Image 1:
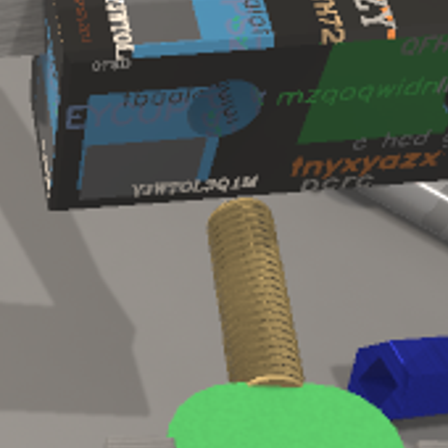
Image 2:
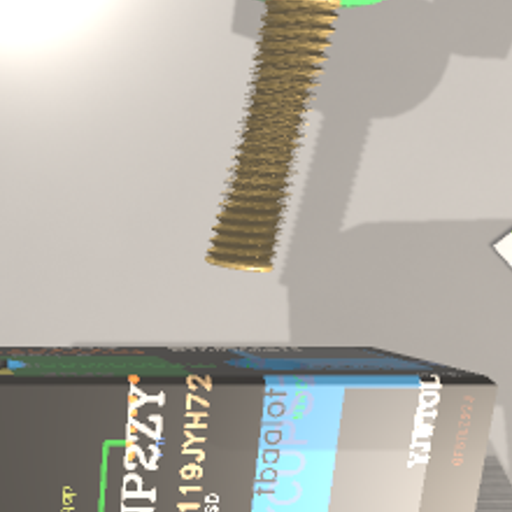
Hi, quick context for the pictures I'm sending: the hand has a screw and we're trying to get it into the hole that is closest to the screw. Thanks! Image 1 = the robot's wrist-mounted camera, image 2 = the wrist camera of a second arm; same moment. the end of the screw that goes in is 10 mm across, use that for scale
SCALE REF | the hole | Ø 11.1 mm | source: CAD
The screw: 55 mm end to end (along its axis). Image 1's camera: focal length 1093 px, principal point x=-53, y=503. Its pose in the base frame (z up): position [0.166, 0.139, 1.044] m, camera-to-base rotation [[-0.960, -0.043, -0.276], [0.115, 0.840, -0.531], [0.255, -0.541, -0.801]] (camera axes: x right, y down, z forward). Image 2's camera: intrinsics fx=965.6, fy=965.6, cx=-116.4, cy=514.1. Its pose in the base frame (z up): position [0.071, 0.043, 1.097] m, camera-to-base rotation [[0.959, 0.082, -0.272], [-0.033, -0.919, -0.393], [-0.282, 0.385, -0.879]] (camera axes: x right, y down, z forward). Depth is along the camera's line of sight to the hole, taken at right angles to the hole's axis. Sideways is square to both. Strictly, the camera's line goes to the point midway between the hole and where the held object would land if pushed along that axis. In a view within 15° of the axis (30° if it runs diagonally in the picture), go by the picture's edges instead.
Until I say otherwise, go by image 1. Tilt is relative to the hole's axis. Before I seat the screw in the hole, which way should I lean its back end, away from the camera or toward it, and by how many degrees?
Away from the camera, by 9 degrees.
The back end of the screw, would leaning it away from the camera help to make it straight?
Yes
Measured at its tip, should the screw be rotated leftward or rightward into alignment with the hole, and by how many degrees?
Leftward, 3°
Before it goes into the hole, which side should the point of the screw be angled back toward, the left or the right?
It should be angled back toward the left.
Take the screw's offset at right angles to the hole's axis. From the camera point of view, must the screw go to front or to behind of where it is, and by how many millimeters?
To front, 10 mm
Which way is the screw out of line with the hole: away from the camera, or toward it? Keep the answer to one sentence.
It is out of line away from the camera.
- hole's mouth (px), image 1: x=224, y=109
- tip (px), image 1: x=239, y=220
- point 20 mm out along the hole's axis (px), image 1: x=251, y=214
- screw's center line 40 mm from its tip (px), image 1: x=275, y=432
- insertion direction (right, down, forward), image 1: [-0.08, -0.90, 0.43]
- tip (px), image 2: x=238, y=266
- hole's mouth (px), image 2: x=267, y=363
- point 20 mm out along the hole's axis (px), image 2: x=285, y=213
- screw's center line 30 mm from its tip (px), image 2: x=294, y=37
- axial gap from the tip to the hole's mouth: 13 mm
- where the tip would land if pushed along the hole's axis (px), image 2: x=229, y=354
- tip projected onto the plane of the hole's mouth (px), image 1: x=222, y=157
